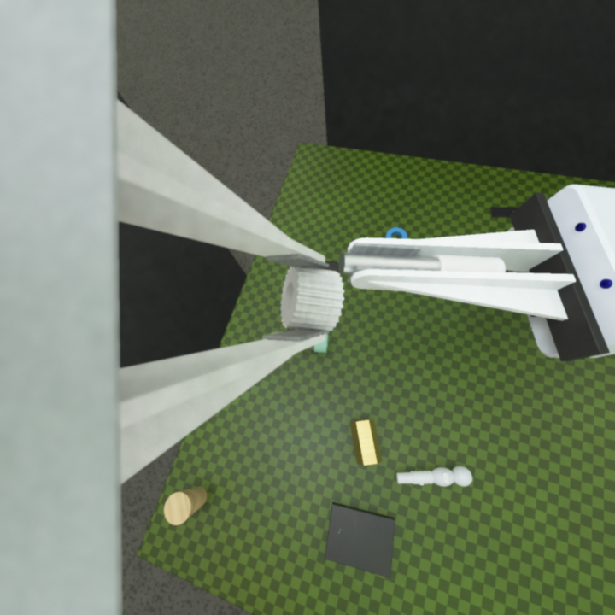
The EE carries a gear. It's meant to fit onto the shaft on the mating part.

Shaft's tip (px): (341, 263)
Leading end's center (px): (330, 301)
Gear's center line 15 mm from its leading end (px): (303, 298)
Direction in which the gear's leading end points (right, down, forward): [0.95, 0.12, 0.31]
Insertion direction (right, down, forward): [0.99, 0.03, 0.16]
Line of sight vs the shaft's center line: 73.9 degrees
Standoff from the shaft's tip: 5 mm
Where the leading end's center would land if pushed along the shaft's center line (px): (339, 301)
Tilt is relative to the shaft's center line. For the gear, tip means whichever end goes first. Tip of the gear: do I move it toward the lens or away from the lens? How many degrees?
Toward the lens, 8.5°
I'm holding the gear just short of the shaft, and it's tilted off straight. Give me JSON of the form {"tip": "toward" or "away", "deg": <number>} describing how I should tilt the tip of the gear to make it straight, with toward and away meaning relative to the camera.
{"tip": "toward", "deg": 8.5}
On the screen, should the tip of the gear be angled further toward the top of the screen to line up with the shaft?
Yes
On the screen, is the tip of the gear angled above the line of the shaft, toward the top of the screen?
No
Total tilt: 10.3 degrees
